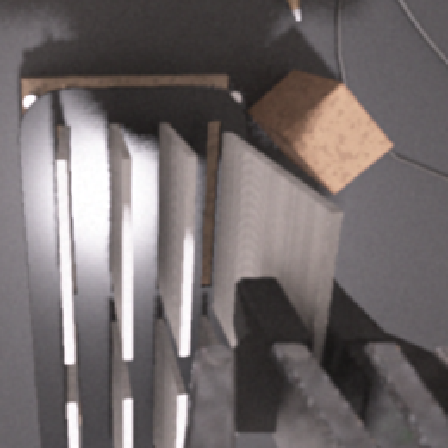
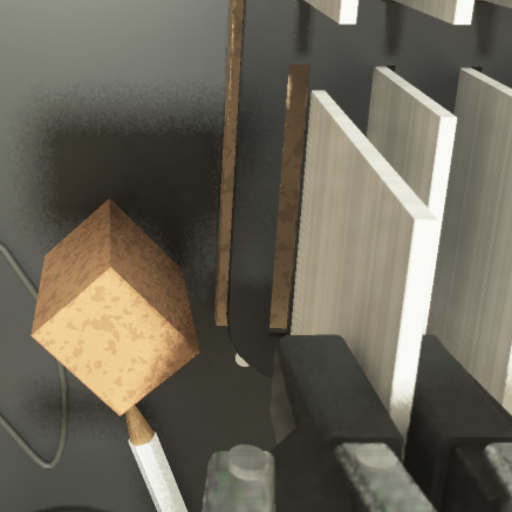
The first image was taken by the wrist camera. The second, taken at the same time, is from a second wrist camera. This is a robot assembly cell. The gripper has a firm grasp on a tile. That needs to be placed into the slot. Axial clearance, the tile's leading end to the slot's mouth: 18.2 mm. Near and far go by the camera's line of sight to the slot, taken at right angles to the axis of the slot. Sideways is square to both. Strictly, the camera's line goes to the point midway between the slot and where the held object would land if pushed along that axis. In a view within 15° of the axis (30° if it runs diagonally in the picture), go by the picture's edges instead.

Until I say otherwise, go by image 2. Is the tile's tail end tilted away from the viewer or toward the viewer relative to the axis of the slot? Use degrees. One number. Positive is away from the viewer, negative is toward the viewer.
0
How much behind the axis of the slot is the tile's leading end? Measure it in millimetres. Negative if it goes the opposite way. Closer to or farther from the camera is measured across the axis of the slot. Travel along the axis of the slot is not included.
1.4
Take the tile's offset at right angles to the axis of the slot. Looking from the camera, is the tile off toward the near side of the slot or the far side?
Far side
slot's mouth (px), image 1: (210, 209)
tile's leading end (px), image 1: (221, 225)
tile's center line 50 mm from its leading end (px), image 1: (277, 301)
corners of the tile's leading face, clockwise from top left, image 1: (223, 133), (231, 132), (219, 306), (212, 307)
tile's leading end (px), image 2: (304, 242)
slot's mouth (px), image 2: (288, 208)
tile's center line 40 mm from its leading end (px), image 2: (343, 336)
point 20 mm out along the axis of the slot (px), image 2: (301, 241)
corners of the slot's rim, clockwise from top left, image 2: (289, 64), (310, 64), (287, 337), (268, 336)
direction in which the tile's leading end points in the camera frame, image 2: [0.09, -0.31, 0.95]
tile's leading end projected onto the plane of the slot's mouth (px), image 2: (292, 212)
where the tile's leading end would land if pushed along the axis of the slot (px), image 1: (208, 206)
